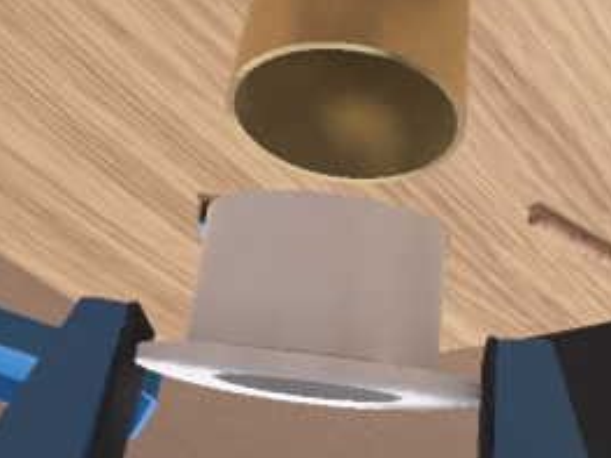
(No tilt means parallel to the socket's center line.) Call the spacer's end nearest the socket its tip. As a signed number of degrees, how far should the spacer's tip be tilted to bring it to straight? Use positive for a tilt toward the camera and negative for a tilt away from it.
-12°
